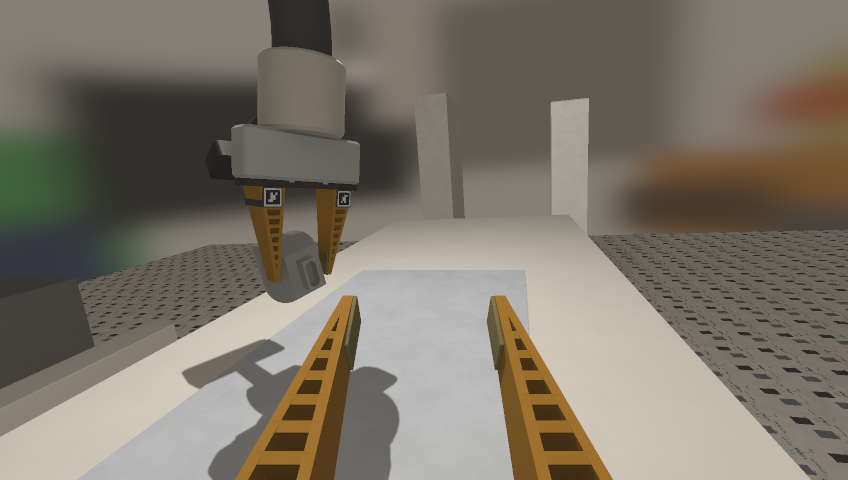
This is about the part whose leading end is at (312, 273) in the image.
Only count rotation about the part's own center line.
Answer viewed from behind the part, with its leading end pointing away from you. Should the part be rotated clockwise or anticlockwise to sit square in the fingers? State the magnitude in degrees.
18° anticlockwise
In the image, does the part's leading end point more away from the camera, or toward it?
Toward
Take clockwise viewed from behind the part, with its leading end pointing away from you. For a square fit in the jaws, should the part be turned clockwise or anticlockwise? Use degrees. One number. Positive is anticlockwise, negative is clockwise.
18
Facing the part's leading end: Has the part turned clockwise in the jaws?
No
